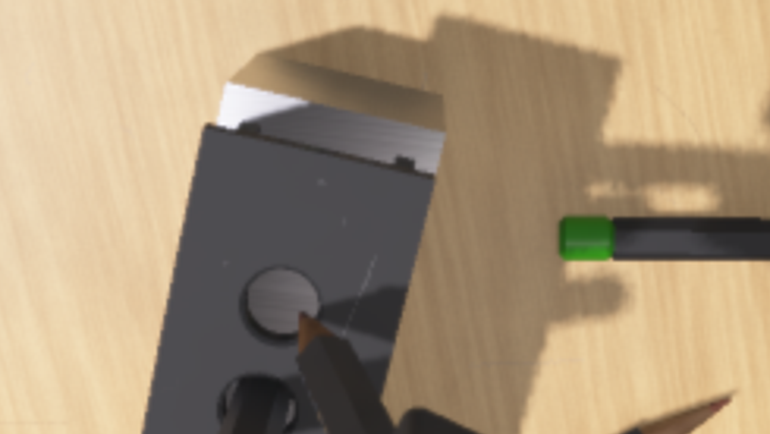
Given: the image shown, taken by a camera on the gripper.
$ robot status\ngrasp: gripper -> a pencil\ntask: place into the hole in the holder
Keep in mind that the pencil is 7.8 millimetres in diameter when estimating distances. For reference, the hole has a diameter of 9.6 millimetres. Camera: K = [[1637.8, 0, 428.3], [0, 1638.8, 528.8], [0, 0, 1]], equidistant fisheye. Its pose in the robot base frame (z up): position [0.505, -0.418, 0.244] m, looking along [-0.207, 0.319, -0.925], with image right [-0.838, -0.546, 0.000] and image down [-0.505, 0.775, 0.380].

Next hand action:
Swing the pencil's back end 15° left, pivoting on its leading end. Shift the pencil 2.9 mm left. Then guide it straight in.
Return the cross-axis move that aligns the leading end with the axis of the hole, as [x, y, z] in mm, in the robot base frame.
[2.8, 0.8, 0.0]
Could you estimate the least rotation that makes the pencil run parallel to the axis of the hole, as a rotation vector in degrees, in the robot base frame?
[-3, 15, 0]
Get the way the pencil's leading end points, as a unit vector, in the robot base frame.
[0.26, 0.04, -0.97]
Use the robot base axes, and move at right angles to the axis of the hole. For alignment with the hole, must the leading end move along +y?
yes
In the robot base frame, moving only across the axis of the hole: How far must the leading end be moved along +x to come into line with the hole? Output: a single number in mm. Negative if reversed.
+2.8
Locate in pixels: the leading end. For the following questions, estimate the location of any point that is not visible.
[302, 313]
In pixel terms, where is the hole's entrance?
[280, 306]
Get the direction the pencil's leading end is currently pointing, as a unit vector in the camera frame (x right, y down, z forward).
[-0.24, -0.46, 0.85]
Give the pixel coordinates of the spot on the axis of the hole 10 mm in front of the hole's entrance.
[273, 327]
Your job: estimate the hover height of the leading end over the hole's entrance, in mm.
0.3
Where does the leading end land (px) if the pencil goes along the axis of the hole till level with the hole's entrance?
[302, 312]
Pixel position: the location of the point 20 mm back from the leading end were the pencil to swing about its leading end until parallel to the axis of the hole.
[289, 357]
